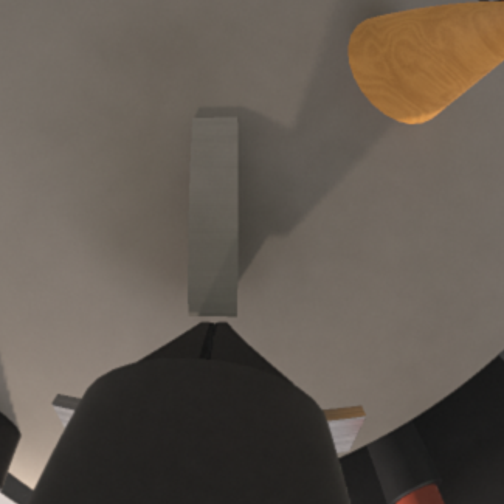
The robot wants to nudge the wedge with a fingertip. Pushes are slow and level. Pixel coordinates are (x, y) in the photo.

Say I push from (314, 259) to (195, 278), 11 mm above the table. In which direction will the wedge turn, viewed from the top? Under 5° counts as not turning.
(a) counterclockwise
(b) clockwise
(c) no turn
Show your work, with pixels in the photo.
In the photo, it goes mostly left.
The center of mass is at (214, 233).
The push's line passes below the center of mass.
Pushing left, below the center of mass, turns it clockwise.
Answer: b
